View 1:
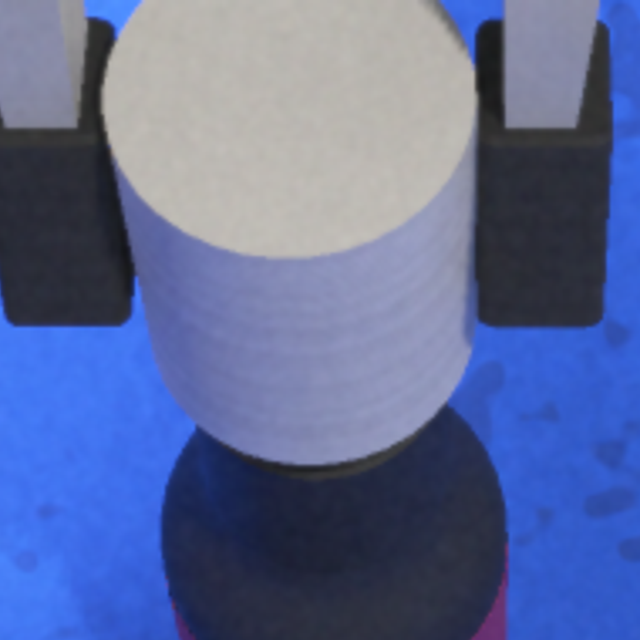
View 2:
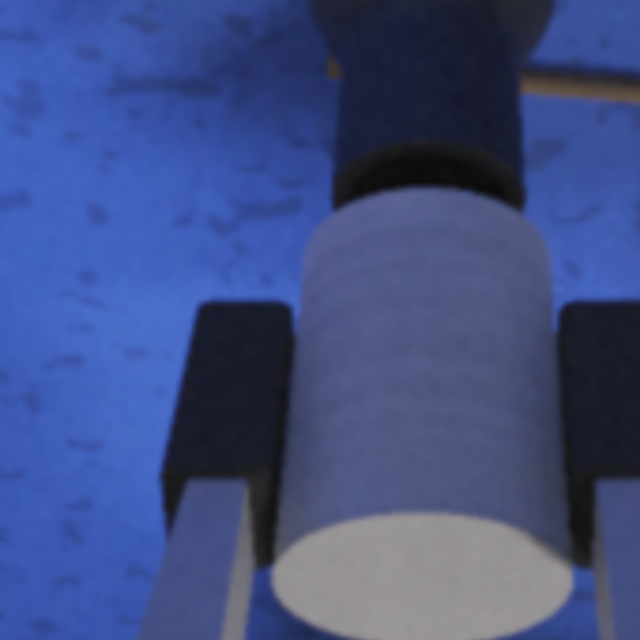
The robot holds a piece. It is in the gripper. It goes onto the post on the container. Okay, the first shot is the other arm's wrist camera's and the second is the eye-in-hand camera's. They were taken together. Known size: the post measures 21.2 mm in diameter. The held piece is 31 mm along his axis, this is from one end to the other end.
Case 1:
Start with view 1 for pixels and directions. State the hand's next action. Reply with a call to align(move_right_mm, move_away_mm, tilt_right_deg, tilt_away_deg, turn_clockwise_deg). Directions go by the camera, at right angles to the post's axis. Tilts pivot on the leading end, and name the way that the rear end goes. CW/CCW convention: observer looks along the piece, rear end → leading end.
align(0.0, 0.2, 0, 0, 0)
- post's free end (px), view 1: (316, 358)
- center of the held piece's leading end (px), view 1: (312, 319)
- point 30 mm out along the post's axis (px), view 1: (295, 150)
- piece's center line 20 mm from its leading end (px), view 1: (298, 178)
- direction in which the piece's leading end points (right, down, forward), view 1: [-0.01, 0.32, 0.95]
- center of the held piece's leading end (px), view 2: (427, 262)
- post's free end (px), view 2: (428, 204)
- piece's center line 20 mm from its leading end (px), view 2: (424, 458)
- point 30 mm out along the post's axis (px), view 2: (423, 495)
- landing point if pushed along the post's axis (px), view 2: (428, 206)
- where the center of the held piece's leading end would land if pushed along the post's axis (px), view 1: (316, 361)
